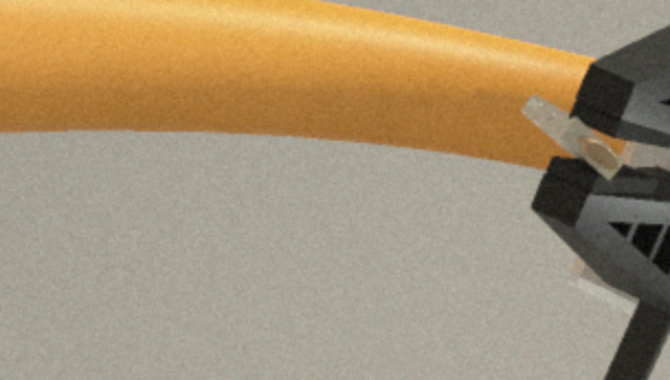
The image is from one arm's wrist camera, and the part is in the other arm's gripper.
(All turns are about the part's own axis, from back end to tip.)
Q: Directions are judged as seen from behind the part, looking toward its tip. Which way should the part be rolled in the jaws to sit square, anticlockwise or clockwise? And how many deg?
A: Clockwise, 18 degrees

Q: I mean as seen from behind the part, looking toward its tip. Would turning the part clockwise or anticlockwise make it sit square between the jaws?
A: Clockwise

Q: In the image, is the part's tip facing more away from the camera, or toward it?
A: Toward

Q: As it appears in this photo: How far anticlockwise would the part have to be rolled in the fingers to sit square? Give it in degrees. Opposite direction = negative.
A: +18
